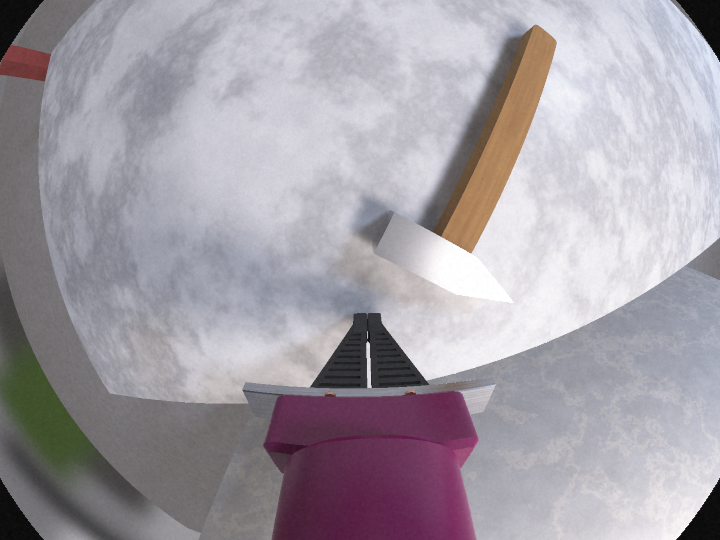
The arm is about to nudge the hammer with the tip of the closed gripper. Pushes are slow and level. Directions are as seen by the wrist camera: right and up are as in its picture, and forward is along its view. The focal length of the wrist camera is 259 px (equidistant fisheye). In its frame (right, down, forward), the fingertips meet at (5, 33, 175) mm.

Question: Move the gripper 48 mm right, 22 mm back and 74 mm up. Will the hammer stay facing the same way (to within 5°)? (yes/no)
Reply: no

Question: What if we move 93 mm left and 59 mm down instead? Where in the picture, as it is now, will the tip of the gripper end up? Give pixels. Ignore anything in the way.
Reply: (246, 387)

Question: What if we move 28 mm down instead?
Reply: (367, 357)

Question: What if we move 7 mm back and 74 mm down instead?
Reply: (366, 416)
